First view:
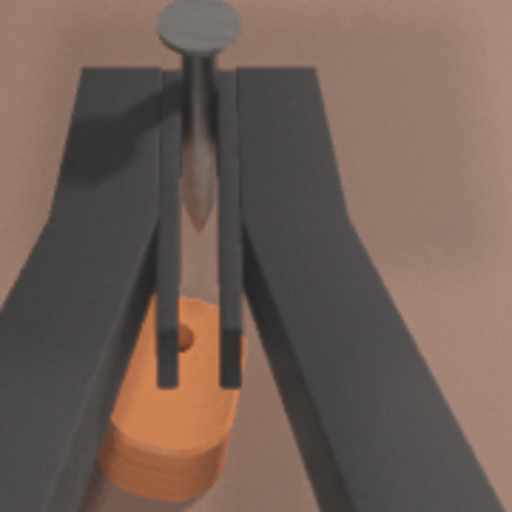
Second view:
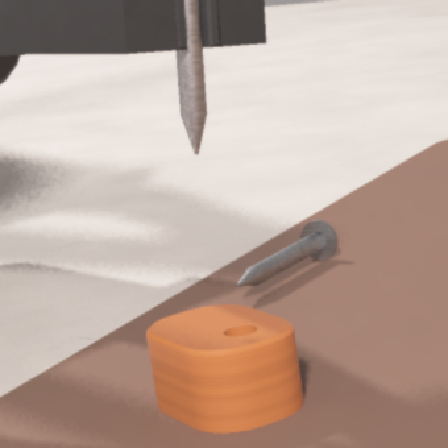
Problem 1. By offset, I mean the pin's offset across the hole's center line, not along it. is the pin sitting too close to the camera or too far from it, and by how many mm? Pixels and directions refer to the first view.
too close to the camera, 3.6 mm
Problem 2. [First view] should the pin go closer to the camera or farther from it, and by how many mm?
farther from the camera, 3.6 mm
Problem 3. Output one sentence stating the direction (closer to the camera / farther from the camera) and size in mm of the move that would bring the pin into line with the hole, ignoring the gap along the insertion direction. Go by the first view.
Move it 3.6 mm farther from the camera.
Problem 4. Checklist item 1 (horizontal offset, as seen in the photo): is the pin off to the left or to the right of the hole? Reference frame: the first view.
Right
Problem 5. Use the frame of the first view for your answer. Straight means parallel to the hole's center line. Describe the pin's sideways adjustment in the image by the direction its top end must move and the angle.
Right, 5°
